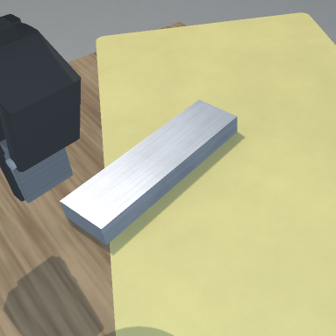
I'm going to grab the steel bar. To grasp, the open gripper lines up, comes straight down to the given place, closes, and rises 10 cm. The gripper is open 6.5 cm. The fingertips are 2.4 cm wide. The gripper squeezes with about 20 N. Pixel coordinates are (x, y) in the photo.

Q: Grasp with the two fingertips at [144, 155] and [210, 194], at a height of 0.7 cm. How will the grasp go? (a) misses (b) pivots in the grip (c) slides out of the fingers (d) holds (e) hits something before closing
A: e
